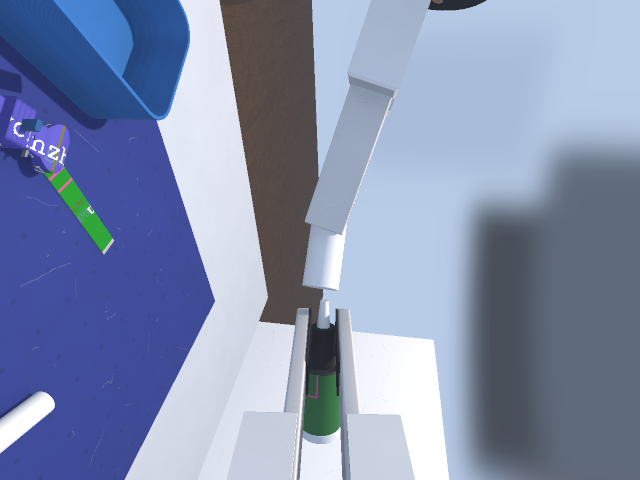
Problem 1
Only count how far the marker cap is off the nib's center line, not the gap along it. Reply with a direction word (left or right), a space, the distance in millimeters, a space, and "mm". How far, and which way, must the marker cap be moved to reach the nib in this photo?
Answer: right 1.9 mm

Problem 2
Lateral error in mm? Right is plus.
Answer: -1.9 mm

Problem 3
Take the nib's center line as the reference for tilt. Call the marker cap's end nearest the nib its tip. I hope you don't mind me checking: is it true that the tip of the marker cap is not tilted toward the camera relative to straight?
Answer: No

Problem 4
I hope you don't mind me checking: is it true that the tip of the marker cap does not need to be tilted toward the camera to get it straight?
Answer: Yes

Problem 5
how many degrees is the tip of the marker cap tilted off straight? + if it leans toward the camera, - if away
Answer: +18°

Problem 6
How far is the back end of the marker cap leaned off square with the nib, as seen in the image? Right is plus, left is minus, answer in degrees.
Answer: 6°

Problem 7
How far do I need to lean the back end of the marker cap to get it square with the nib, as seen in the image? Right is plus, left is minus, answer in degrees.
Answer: -6°
